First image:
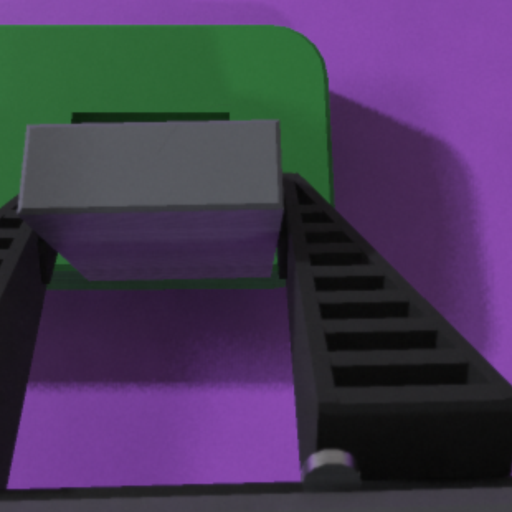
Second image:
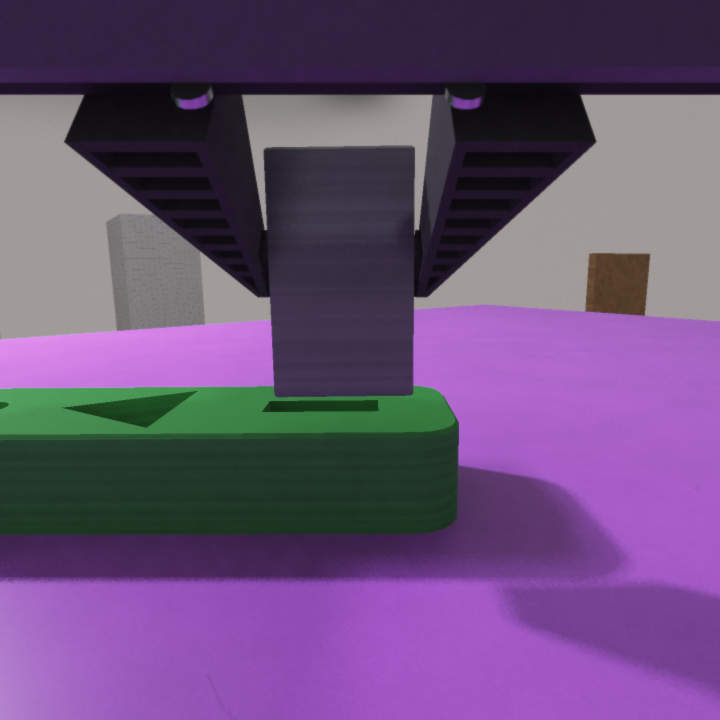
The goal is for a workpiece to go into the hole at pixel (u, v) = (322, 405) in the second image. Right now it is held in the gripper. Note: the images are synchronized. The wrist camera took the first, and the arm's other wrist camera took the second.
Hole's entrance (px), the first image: (149, 140)
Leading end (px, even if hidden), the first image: (180, 246)
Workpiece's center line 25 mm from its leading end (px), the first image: (169, 215)
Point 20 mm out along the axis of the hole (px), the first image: (138, 105)
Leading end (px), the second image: (344, 391)
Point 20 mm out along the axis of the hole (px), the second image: (320, 333)
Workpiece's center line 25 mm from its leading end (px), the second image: (342, 281)
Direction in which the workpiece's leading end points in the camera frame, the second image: [0.01, 0.98, 0.18]
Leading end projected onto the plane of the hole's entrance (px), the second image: (345, 430)
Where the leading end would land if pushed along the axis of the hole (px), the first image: (184, 256)

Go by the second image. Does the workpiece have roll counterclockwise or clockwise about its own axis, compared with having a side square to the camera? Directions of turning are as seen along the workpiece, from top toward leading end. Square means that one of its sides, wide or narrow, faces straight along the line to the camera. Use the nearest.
Clockwise

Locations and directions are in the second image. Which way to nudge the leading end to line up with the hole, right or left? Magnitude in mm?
Left, 5.7 mm

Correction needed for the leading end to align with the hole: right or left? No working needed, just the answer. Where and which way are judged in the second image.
Left

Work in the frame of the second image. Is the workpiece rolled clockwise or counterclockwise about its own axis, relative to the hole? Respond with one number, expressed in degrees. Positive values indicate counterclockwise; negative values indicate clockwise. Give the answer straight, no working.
1

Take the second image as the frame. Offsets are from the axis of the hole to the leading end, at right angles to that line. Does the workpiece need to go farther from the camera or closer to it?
Farther from the camera, by 22.2 mm.

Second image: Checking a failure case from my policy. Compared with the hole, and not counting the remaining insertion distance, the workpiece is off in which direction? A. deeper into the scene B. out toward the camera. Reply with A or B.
B

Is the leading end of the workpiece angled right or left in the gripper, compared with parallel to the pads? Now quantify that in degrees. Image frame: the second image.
Right, 1°

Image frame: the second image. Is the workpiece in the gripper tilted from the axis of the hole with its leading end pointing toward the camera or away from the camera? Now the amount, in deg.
0°

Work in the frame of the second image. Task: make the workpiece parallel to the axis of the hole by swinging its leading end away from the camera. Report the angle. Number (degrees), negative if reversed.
0
